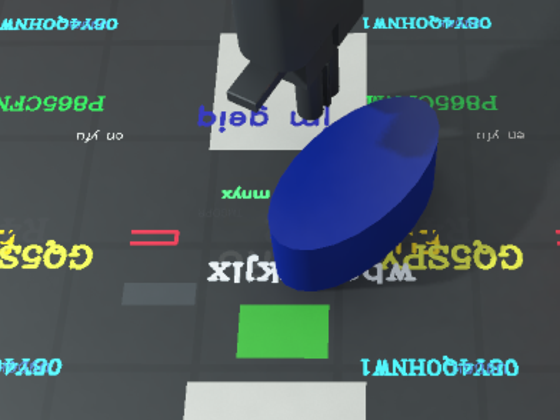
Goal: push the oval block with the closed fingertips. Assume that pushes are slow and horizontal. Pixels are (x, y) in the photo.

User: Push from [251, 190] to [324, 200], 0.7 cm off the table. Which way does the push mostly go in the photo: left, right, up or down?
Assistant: right

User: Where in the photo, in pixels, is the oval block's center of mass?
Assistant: [356, 193]

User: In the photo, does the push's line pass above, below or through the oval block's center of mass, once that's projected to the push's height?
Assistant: Through it

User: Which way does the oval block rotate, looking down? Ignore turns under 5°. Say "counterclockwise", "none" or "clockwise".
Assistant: none
